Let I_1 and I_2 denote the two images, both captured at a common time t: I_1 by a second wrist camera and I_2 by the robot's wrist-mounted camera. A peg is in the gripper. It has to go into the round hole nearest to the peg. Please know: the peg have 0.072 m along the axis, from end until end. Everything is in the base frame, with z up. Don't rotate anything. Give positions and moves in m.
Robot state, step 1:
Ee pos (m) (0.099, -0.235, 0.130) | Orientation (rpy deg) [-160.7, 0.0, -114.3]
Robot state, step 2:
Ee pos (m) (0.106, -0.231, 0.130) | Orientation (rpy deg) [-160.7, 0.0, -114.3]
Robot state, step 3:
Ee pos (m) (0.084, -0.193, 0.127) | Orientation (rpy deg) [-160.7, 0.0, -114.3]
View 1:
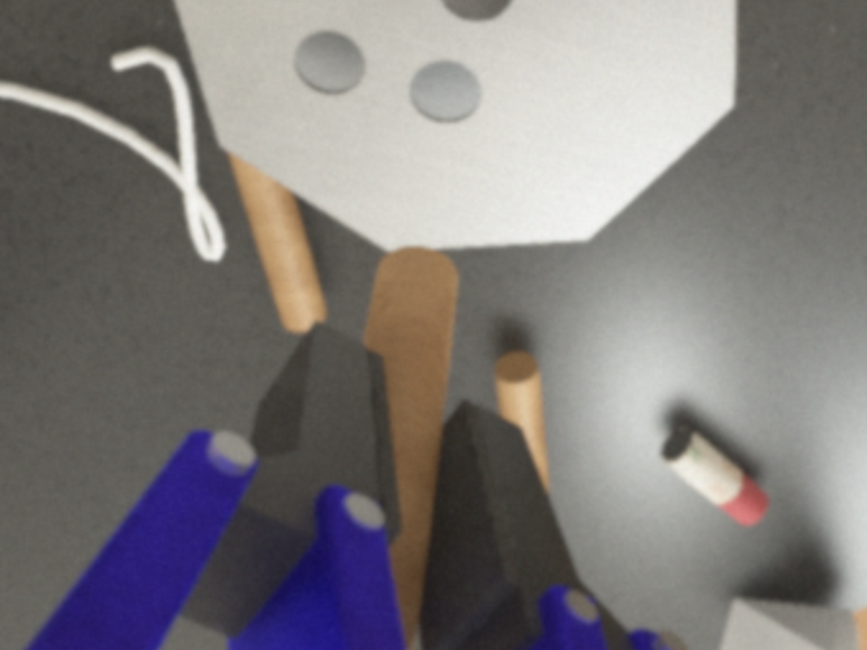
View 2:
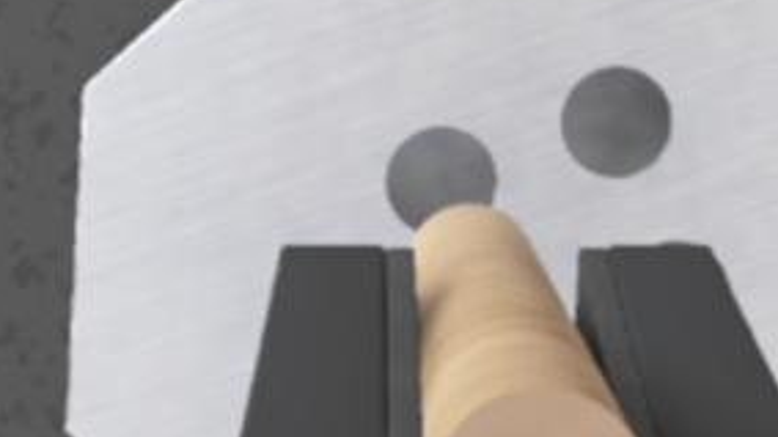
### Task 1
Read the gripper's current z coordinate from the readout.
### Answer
0.127 m
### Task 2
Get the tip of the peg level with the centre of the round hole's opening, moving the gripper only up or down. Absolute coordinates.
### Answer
(0.084, -0.193, 0.063)
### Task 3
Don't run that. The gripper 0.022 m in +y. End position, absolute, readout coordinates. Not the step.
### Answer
(0.084, -0.171, 0.127)
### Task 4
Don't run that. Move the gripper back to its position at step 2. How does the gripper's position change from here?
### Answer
(0.022, -0.038, 0.003)
